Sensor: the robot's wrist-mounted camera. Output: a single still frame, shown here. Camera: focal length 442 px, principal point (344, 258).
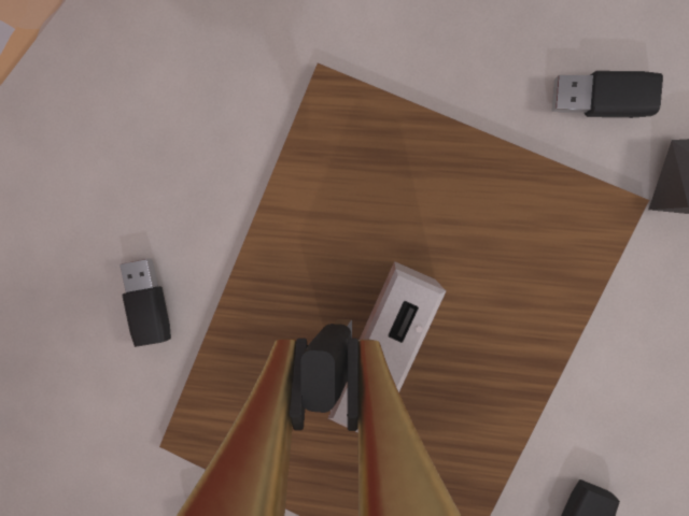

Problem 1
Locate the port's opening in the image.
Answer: (403, 321)
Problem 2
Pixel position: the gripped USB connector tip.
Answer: (344, 338)
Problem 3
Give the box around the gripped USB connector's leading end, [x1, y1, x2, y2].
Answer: [336, 318, 352, 358]
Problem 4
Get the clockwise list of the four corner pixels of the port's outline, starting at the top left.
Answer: (403, 299), (419, 306), (402, 343), (387, 336)
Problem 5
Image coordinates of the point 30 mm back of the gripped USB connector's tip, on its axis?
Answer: (321, 374)
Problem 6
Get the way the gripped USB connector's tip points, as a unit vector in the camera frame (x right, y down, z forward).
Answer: [0.17, -0.10, 0.98]
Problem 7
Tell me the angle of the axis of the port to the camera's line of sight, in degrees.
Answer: 12 degrees
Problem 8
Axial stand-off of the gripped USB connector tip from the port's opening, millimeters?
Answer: Hard to tell from nearly end-on: roughly 5 to 20 mm. A look from the side would settle it.
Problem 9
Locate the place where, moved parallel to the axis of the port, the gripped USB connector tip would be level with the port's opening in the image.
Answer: (346, 332)
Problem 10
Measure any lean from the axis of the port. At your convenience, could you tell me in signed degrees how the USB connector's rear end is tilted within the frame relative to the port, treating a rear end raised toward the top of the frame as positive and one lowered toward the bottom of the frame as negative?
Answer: -2°
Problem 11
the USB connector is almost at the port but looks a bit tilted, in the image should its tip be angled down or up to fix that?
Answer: its tip should be angled down.
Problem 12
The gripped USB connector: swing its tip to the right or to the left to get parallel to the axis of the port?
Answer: Left
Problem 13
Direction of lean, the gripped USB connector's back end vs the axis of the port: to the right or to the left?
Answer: Left
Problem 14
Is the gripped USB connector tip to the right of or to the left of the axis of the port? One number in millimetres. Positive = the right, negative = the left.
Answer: -18
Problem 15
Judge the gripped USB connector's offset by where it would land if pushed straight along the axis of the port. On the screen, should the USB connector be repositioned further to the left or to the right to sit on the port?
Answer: It should be repositioned further to the right.
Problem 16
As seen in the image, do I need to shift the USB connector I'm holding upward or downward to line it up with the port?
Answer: upward
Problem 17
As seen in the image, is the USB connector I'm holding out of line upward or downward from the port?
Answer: downward
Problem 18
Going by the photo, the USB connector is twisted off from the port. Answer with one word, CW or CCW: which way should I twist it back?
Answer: CW
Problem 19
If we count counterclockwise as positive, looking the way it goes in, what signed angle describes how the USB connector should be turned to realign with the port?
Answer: -23°
